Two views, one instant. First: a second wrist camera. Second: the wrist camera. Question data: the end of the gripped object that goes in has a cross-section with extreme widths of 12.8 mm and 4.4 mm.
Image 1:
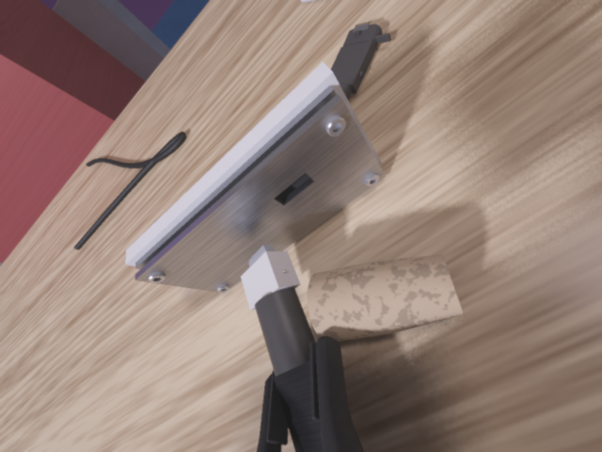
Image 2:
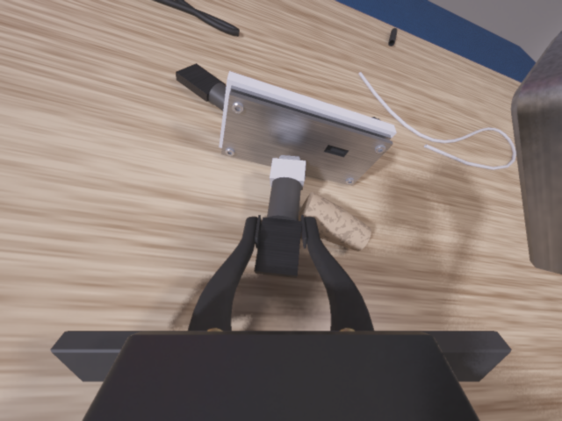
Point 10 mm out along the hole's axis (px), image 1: (304, 209)
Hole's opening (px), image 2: (336, 151)
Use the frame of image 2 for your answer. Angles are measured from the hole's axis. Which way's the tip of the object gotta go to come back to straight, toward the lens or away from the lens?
Away
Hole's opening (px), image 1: (294, 190)
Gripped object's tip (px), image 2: (289, 157)
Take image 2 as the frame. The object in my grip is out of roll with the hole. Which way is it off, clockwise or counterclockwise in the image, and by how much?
Counterclockwise, by 18°.
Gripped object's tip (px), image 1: (259, 252)
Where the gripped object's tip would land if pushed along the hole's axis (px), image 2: (290, 150)
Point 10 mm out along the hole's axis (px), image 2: (337, 162)
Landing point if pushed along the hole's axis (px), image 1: (255, 239)
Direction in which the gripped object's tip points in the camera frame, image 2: [0.11, -0.90, 0.43]
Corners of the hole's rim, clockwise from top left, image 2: (328, 145), (348, 150), (343, 157), (323, 151)
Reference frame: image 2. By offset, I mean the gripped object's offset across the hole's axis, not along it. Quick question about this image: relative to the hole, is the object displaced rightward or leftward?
It's displaced leftward.
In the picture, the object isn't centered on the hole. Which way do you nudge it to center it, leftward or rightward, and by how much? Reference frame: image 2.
Rightward, 29.5 mm
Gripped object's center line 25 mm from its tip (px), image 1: (279, 311)
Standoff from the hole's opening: 6.7 mm
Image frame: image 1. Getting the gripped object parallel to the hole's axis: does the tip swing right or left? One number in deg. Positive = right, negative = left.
0
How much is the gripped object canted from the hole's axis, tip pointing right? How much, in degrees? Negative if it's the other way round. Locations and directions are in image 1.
0
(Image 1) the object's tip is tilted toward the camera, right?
yes
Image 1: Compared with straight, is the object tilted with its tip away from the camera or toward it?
It's tilted with its tip toward the camera.
